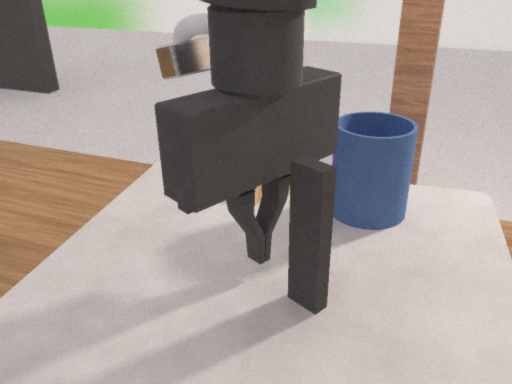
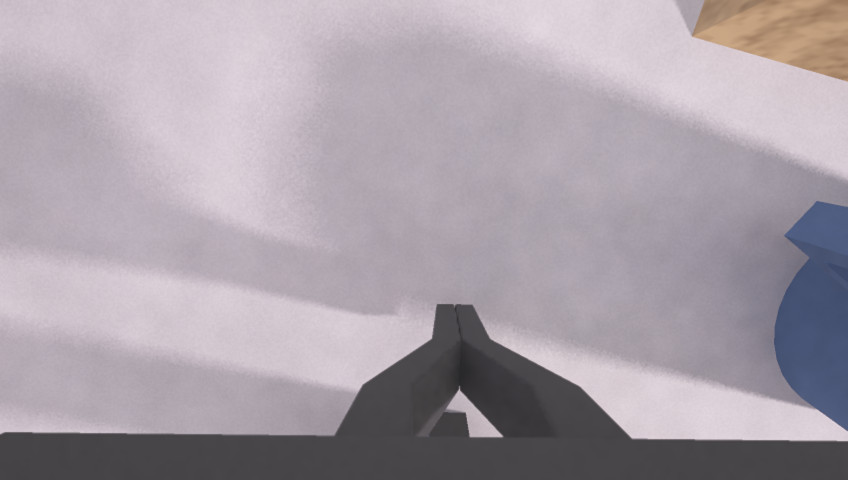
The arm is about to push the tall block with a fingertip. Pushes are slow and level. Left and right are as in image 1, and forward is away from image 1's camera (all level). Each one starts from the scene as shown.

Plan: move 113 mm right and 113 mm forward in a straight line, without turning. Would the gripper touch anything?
Yes.

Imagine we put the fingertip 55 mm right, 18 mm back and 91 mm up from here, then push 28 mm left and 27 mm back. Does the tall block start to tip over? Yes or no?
Yes

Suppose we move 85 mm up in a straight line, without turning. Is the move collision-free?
Yes.

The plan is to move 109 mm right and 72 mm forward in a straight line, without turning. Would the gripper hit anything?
Yes

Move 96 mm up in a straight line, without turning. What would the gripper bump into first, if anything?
Nothing
